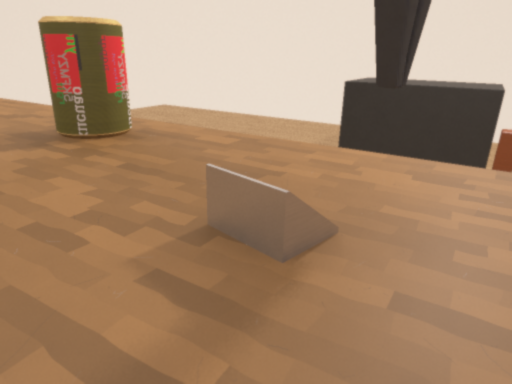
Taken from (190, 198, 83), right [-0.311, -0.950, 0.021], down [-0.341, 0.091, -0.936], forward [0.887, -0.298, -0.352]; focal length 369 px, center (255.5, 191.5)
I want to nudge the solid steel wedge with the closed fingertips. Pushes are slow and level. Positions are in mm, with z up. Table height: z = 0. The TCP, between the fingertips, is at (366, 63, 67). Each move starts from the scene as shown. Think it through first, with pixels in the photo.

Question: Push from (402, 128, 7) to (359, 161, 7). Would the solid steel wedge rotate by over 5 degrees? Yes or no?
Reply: Center of mass: (264, 211)
Path: (254, 180) to (217, 213)
Looking along the push, its line passes 24 mm right of the center of mass.
Pushing on the right turns it counterclockwise.
Answer: Yes

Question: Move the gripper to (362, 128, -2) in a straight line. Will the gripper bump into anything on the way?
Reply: Path of the gripper's tip: (390, 87) to (275, 218)
Height above the table: 67 mm to -2 mm
After 84 mm, a finger hits the solid steel wedge at (278, 203).
Answer: Yes.

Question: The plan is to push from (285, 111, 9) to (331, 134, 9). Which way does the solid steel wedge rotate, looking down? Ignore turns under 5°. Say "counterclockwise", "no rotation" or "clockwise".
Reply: Center of mass: (264, 211)
Path: (394, 270) to (288, 225)
The line of the push goes through the center of mass.
That leaves almost no lever to turn it.
Answer: no rotation

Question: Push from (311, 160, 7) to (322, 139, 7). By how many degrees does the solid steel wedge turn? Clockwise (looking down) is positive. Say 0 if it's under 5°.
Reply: Center of mass: (264, 211)
Path: (248, 259) to (286, 240)
Looking along the push, its line passes 22 mm right of the center of mass.
Pushing on the right turns it counterclockwise.
Answer: -29

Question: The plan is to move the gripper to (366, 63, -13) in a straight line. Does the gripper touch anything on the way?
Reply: Path of the gripper's tip: (390, 87) to (371, 220)
Height above the table: 67 mm to -13 mm
After 68 mm, a finger hits the table at (365, 200).
Answer: Yes.
